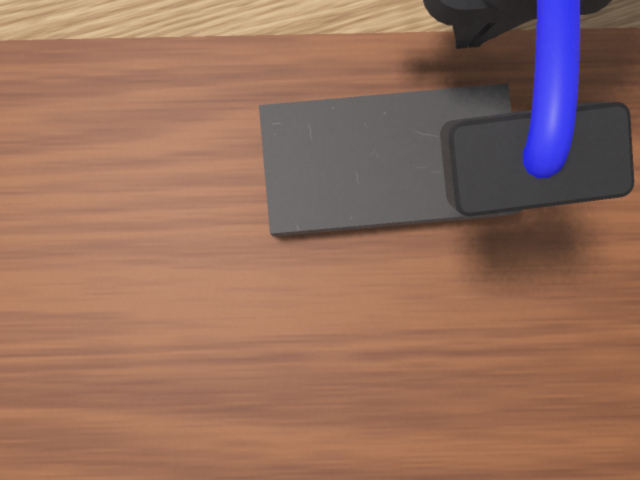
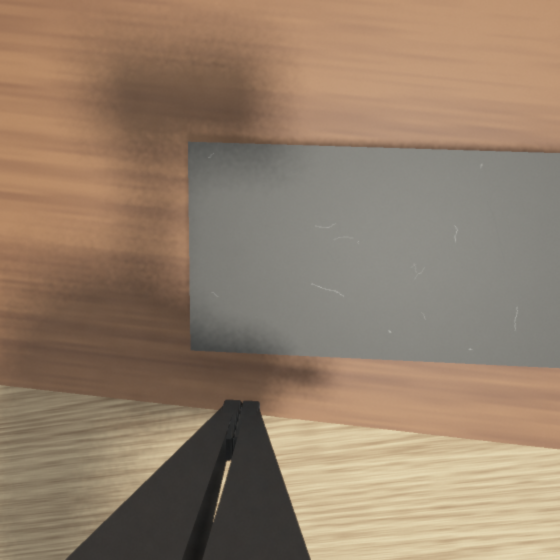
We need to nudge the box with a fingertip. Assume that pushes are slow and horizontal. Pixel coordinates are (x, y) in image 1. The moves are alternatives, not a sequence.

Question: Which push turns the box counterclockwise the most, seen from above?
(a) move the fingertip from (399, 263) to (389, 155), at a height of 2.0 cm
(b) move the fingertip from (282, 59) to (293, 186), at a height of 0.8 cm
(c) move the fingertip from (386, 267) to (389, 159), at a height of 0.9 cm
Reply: (b)
